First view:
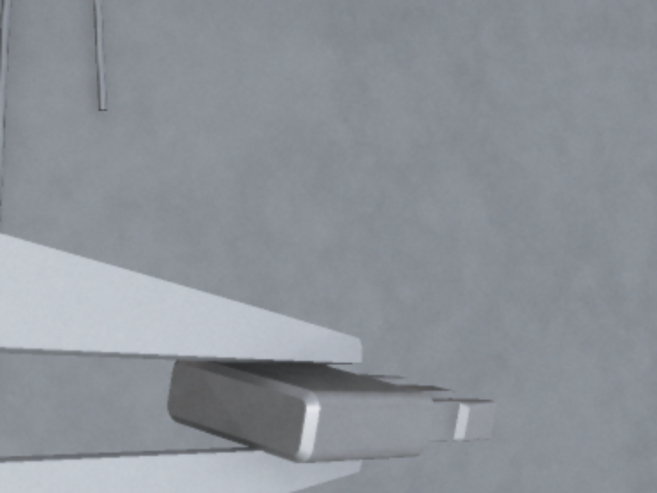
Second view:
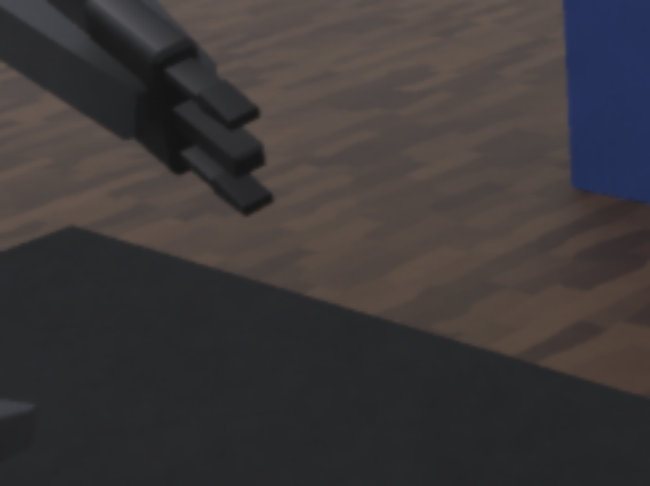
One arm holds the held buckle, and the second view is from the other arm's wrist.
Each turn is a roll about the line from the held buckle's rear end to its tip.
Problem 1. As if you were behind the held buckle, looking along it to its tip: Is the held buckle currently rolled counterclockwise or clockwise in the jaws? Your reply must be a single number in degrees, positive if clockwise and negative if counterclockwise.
13
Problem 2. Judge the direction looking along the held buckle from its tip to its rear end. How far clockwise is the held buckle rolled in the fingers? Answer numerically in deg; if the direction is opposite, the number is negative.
-13
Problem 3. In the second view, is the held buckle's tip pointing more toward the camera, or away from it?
toward
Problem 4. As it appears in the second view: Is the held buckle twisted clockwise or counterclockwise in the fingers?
counterclockwise
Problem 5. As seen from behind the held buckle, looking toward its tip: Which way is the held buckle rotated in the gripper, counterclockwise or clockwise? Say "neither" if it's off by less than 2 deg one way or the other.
clockwise
